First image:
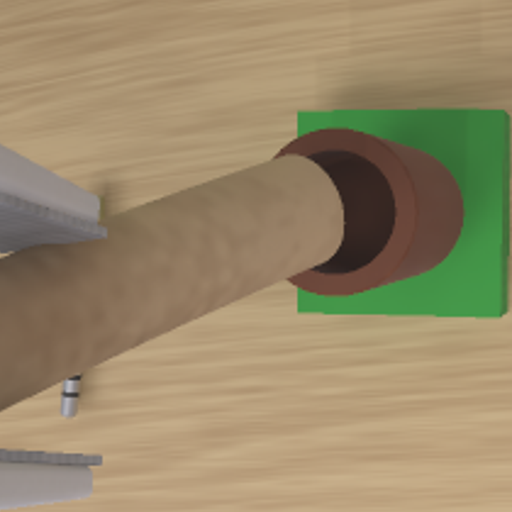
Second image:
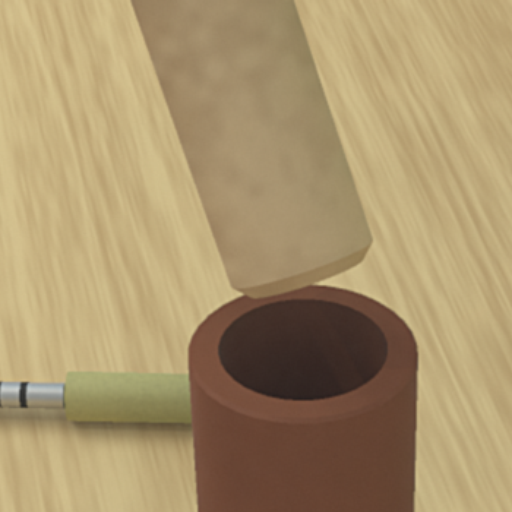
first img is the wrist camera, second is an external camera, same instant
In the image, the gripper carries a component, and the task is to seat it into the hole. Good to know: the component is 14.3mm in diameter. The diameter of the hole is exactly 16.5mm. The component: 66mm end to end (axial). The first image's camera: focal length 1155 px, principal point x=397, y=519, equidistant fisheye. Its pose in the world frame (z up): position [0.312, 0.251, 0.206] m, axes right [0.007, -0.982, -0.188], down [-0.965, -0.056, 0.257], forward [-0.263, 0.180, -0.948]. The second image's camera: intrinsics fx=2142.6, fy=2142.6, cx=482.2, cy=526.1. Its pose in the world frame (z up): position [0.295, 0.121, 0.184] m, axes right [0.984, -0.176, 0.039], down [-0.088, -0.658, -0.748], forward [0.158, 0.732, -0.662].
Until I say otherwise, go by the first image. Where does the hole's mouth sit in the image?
x=333, y=212
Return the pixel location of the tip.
x=308, y=207
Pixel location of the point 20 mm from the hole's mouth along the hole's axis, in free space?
x=291, y=212
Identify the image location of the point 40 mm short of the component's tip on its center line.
x=49, y=312
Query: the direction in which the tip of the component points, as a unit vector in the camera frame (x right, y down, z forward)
[0.62, -0.44, 0.65]
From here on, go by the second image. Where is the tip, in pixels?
x=307, y=277
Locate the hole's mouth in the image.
x=303, y=348
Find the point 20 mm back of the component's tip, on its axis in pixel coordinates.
x=237, y=74
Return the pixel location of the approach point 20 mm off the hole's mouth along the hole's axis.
x=299, y=172
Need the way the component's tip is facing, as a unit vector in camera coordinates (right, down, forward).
[0.30, 0.92, 0.26]
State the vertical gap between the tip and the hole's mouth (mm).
7.3 mm
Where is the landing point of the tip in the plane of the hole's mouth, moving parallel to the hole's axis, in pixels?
x=308, y=339
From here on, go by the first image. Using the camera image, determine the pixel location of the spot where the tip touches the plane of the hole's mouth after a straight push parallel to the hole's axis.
x=323, y=207
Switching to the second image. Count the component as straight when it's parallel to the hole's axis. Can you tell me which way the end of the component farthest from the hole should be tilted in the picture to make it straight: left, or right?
Right
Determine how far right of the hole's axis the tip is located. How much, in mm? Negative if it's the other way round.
+0.5
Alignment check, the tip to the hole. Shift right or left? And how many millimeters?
Left, 0.5 mm
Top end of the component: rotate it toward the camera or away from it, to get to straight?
Toward
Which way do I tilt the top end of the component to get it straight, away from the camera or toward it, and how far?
Toward the camera, 27 degrees
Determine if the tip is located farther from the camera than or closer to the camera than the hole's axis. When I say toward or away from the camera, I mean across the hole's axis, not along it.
Farther
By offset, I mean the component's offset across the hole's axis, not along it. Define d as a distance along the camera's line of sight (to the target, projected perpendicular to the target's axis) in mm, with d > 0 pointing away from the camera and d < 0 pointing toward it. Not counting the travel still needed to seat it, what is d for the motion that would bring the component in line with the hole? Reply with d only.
-1.5
